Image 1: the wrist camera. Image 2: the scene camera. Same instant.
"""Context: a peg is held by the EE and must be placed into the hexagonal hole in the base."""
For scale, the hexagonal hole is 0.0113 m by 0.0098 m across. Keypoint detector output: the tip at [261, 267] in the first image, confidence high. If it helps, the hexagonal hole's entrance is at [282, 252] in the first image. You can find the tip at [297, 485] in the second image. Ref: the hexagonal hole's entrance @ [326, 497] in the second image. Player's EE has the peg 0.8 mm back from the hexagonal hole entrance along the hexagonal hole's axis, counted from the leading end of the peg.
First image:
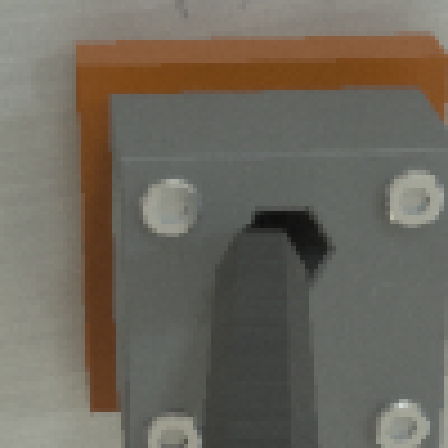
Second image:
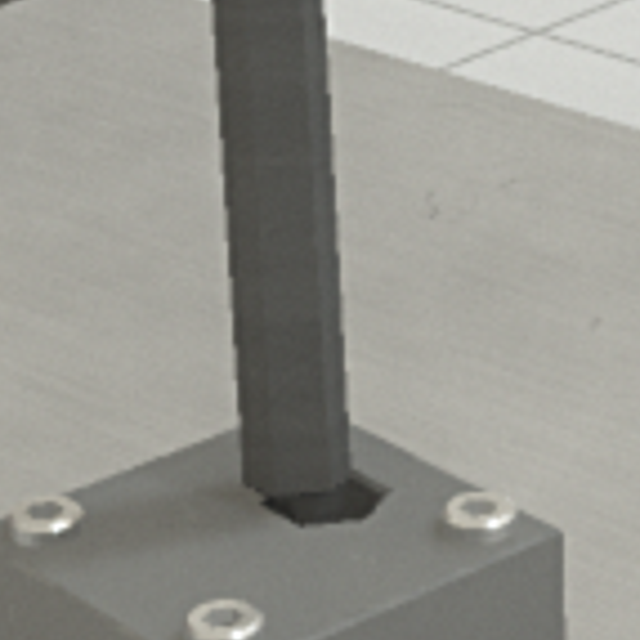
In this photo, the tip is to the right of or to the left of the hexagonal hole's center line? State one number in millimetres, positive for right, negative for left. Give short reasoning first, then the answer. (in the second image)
Tip at [297, 485], hexagonal hole at [326, 497]
Gap along the axis ≈ 0.8 mm
Pushed straight in, it lands at [298, 492]
Its miss has a component of 27.8 px left
Scale that way ≈ 10.54 px/mm
Offset = 27.8 / 10.54 = 2.6 mm
So: -2.6
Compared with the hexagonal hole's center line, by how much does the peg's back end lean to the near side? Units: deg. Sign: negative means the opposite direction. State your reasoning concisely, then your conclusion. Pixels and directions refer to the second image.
If it were straight, the peg would be seen about 63° from end-on
It's seen about 72° from end-on
Its back end leans 72 - 63 = 9° to the far side, so its tip points to the near side
So: -9
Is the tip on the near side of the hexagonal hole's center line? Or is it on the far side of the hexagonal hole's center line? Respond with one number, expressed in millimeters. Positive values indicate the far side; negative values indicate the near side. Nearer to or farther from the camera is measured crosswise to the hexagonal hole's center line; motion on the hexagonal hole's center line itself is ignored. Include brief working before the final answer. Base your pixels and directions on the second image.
The second image: tip at [297, 485], hexagonal hole at [326, 497]
The first image: tip at [261, 267], hexagonal hole at [282, 252]
Let g be the gap along the axis, d the offset away from the second image's camera, and s the offset to the right in the second image
s ≈ -2.6 mm
In the second image it looks 1.3 mm out along the axis: 0.89 g + 0.46 d = 1.3
In the first image it looks 0.8 mm out along the axis: 0.42 g - 0.75 d - 0.52 s = 0.8
Solving: g = 0.8 mm, d = 1.2 mm
So: 1.2
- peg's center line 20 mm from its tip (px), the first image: [260, 327]
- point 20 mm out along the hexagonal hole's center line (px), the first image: [308, 327]
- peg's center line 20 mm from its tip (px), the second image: [285, 283]
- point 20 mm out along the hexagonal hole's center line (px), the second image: [315, 306]
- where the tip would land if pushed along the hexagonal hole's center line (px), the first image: [260, 264]
